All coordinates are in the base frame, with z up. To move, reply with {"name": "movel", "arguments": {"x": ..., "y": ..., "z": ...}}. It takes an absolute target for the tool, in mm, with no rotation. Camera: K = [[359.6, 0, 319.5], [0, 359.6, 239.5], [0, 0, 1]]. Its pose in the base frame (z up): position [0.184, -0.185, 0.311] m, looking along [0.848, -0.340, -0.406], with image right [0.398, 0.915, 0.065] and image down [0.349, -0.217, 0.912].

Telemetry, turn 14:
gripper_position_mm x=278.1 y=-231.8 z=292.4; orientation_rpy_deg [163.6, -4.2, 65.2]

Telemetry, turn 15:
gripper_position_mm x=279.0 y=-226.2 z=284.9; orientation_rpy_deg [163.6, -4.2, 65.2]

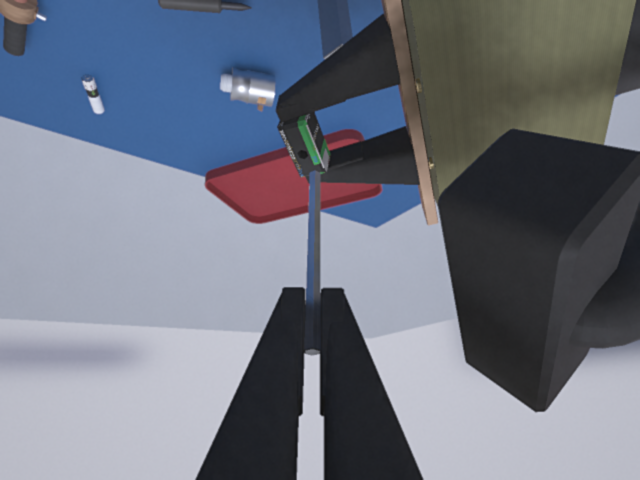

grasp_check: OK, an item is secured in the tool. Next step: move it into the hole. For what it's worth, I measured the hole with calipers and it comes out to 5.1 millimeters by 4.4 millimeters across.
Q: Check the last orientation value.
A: [163.6, -4.2, 65.2]
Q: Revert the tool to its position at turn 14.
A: {"name": "movel", "arguments": {"x": 278.1, "y": -231.8, "z": 292.4}}
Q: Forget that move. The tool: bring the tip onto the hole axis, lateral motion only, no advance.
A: {"name": "movel", "arguments": {"x": 280.5, "y": -236.5, "z": 284.7}}
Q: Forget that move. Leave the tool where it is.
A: {"name": "movel", "arguments": {"x": 279.0, "y": -226.2, "z": 284.9}}
